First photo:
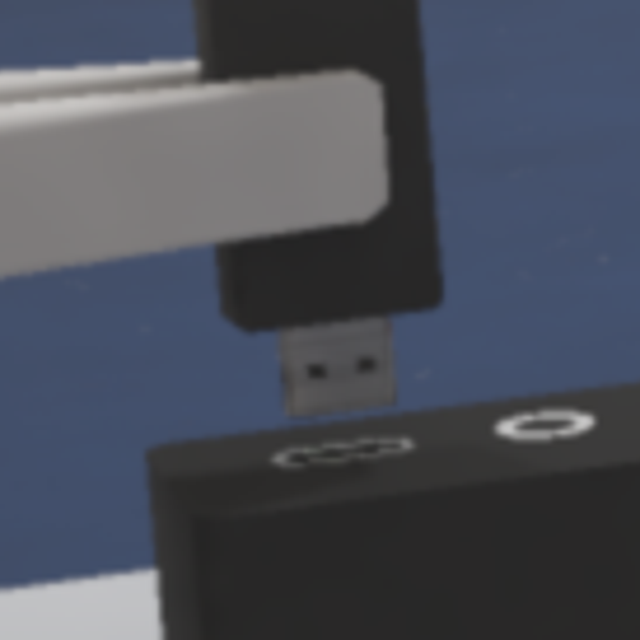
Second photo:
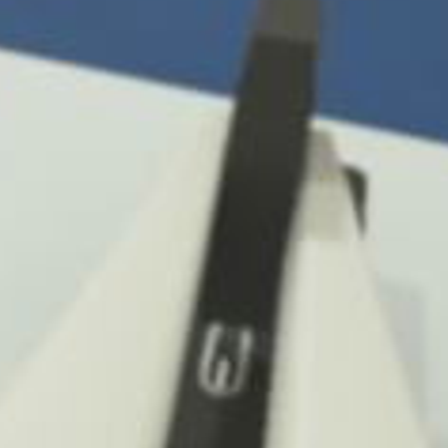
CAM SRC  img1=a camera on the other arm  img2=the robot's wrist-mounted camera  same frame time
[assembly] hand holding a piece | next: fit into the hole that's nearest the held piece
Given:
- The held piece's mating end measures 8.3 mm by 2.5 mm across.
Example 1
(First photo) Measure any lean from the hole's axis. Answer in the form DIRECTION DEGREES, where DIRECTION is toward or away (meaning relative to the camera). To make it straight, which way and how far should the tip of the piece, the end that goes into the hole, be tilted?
away 2
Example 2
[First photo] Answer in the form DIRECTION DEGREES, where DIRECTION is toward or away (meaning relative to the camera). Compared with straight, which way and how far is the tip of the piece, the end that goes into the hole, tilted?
toward 2
